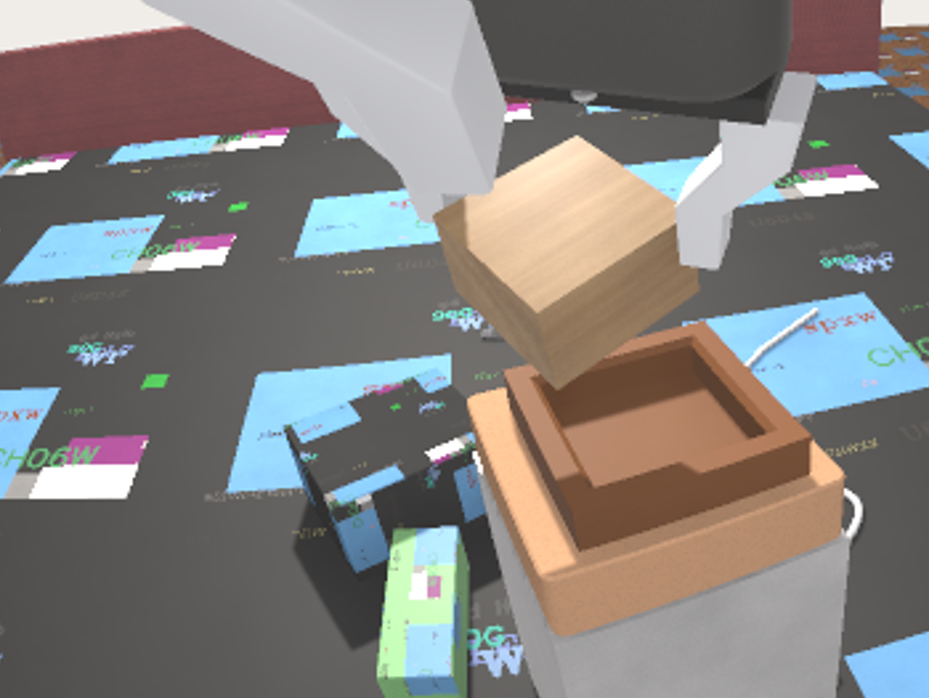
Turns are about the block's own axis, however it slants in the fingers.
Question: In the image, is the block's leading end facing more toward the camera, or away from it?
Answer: away
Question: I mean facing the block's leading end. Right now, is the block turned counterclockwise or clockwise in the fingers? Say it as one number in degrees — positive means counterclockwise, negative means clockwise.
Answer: +32.0
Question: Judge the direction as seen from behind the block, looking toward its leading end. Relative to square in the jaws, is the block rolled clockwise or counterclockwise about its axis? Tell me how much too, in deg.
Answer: clockwise, 32.0°
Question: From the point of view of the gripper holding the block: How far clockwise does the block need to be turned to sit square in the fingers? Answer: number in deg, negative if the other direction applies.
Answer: -32.0
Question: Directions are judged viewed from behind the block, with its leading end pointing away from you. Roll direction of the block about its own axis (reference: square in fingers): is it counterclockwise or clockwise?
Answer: clockwise
